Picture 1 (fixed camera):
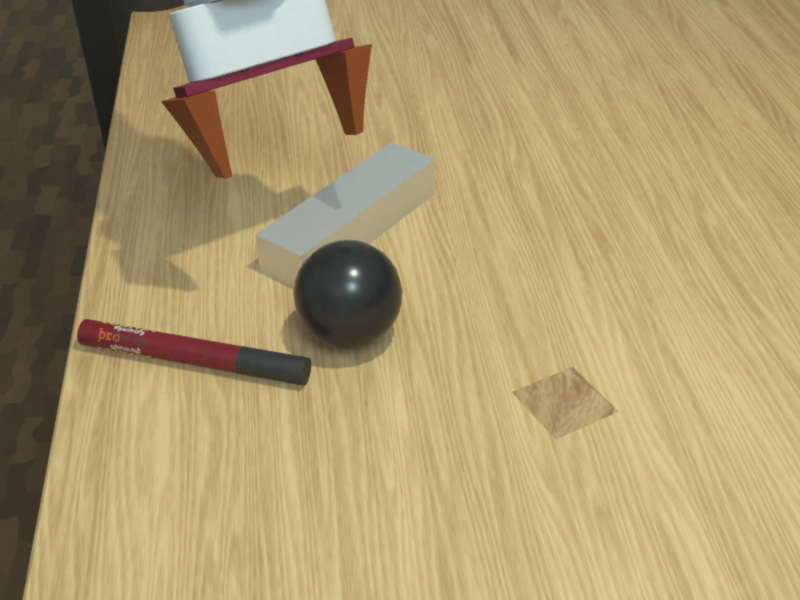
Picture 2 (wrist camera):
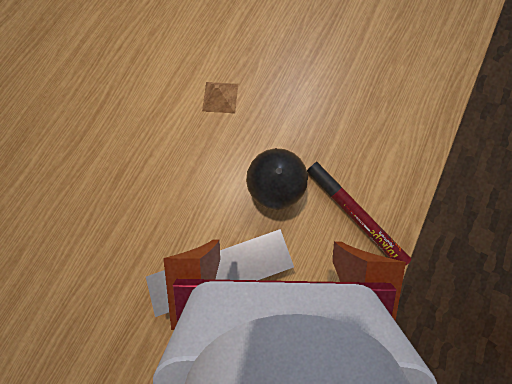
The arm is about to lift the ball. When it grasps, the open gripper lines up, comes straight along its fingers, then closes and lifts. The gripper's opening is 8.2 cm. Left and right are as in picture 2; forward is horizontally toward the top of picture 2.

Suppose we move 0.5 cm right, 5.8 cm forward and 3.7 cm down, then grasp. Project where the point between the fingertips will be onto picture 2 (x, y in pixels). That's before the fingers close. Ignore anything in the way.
(277, 184)

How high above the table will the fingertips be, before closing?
5.2 cm

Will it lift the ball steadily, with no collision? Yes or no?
No

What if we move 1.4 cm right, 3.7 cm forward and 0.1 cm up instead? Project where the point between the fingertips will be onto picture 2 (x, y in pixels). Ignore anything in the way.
(294, 199)

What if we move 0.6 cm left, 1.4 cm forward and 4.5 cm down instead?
(266, 232)
